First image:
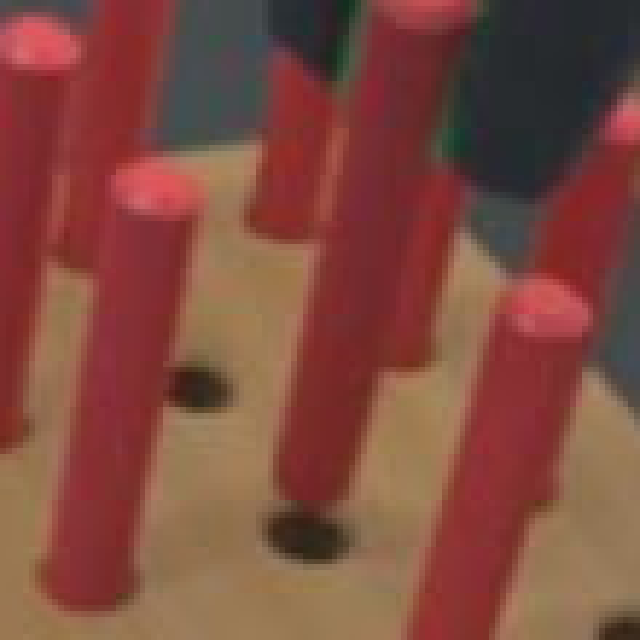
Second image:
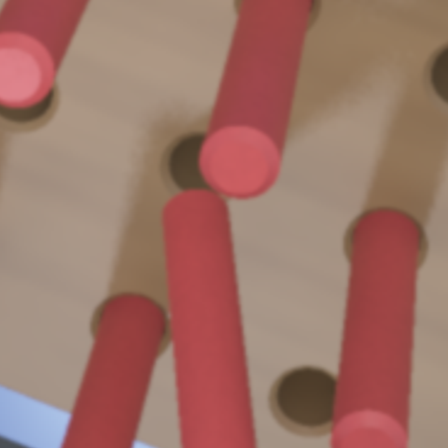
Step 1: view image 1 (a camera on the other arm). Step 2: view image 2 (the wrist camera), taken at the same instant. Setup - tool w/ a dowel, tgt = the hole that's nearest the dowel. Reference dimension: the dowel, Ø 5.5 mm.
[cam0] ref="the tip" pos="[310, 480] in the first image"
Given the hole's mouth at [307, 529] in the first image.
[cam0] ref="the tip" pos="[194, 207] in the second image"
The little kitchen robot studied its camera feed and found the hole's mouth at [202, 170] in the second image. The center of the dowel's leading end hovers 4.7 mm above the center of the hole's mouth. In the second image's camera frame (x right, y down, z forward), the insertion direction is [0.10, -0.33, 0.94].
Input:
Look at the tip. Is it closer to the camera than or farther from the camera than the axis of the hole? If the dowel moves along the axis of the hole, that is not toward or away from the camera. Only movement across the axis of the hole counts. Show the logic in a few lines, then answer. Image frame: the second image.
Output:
The second image: tip at [194, 207], hole at [202, 170]
The first image: tip at [310, 480], hole at [307, 529]
Let g be the gap along the axis, d the offset away from the second image's camera, and s the offset to the right in the second image
s ≈ 0.2 mm
In the second image it looks 3.1 mm out along the axis: 0.45 g + 0.89 d = 3.1
In the first image it looks 3.1 mm out along the axis: 0.78 g - 0.45 d - 0.43 s = 3.1
Solving: g = 4.7 mm, d = 1.1 mm
Answer: farther
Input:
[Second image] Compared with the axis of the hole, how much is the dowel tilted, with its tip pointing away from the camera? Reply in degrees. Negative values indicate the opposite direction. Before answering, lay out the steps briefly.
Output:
Tip at [194, 207]
20 mm back along its center line: [214, 397]
If it were straight, that would be at [162, 330]
The difference has a component of 60.3 px farther from the camera
At about 11.73 px/mm, that's 60.3 / 11.73 = 5.1 mm
Its rear end leans asin(5.1 / 20) = 15° that way, so its tip points closer to the camera
Answer: -15
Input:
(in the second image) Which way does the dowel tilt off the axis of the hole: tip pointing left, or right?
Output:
left
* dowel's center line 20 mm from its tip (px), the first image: [351, 311]
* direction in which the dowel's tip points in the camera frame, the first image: [0.05, 0.56, 0.83]
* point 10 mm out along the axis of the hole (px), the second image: [187, 225]
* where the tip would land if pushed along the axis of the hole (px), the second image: [201, 181]
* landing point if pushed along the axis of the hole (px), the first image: [297, 535]
